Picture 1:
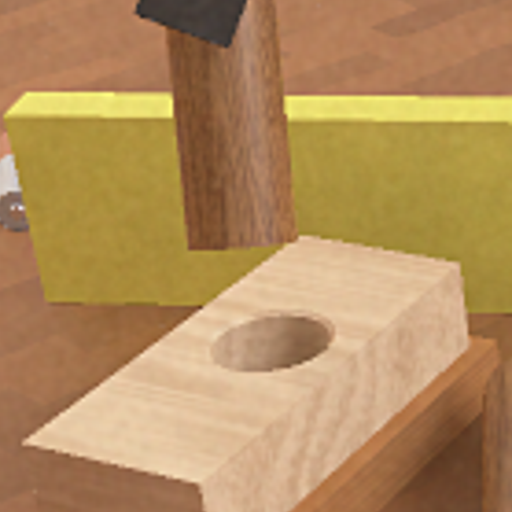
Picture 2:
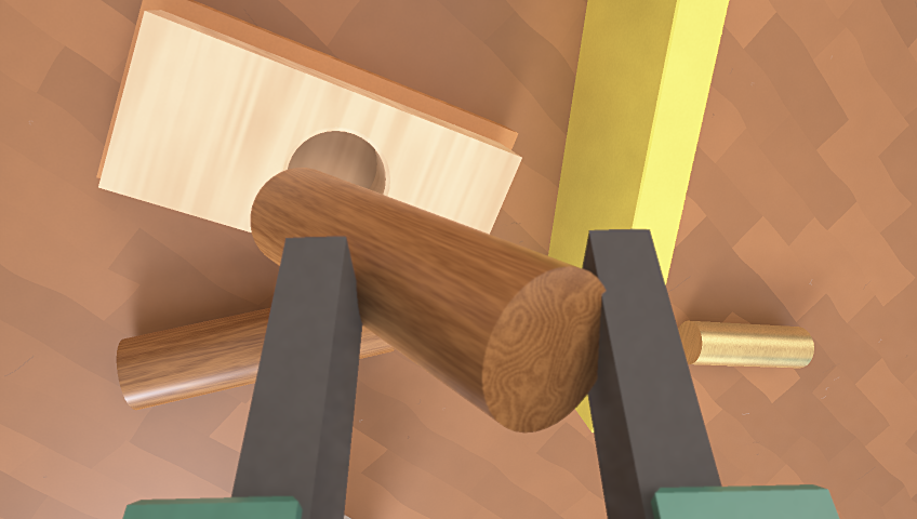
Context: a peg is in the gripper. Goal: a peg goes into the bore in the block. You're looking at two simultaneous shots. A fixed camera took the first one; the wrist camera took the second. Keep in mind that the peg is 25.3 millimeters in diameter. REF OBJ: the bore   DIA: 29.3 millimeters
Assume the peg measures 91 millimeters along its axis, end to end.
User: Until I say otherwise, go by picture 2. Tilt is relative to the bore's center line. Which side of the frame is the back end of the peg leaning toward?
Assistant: Right
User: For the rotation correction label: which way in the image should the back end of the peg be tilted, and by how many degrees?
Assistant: Left, 22.0°
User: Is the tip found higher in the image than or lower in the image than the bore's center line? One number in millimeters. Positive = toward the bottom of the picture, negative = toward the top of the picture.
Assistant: 1
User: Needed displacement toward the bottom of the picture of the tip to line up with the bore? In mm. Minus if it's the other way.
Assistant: -1
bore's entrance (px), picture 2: [337, 180]
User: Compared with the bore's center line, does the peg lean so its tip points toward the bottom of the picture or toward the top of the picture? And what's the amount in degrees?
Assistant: 2.1 degrees down
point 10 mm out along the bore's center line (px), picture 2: [339, 189]
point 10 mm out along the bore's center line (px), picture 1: [264, 303]
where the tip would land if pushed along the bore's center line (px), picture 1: [264, 362]
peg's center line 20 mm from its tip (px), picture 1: [234, 158]
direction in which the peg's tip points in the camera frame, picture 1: [0.07, 0.99, 0.15]
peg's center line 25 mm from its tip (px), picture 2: [345, 241]
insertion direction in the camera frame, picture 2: [-0.24, -0.35, 0.91]
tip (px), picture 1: [243, 244]
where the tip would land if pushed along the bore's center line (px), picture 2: [298, 186]
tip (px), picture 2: [300, 217]
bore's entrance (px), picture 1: [270, 339]
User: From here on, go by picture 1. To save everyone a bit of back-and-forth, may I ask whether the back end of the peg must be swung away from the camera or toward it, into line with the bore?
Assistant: Toward
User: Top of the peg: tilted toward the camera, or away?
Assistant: Away
